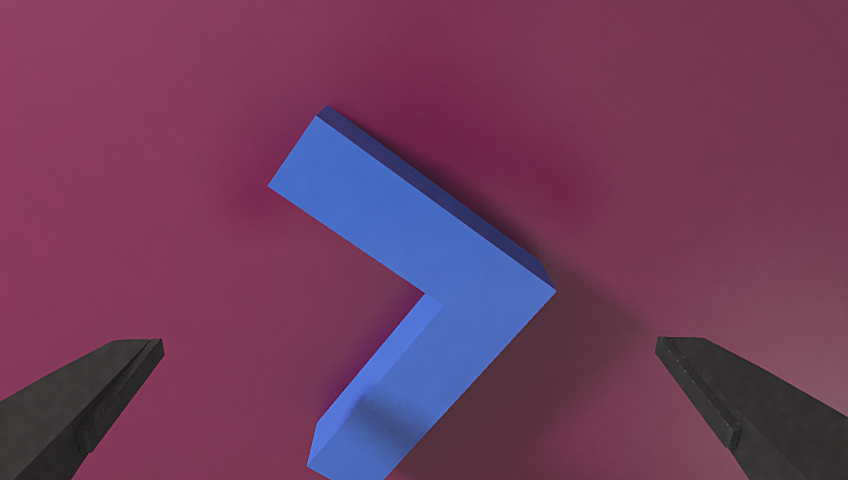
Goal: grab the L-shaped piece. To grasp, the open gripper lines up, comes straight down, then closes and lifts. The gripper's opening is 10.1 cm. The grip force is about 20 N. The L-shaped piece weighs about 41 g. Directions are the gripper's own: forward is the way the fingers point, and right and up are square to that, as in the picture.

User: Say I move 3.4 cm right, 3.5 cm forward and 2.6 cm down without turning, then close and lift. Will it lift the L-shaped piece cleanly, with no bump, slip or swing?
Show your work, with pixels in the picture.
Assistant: Open fingertips: (351, 361) and (709, 359)
Their height above the table: 0.4 cm
Way in: clear.
The fingers overlap it by 1.4 cm from their tips.
Width at the pads: 1.9 cm
Once gripped, the pads press on it about 5° from head-on.
Weight: about 41 g
Center of mass: (410, 306), 1.9 cm horizontally from the middle of where it's gripped
The pads can hold that.
Answer: Yes.

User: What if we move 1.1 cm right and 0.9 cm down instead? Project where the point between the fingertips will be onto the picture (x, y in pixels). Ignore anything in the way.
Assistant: (461, 382)

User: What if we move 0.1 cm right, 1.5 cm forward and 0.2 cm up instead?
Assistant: (416, 304)

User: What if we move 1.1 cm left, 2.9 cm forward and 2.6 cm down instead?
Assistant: (371, 372)

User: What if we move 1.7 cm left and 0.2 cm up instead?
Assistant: (326, 337)

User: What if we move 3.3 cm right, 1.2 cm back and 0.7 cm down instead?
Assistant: (585, 407)
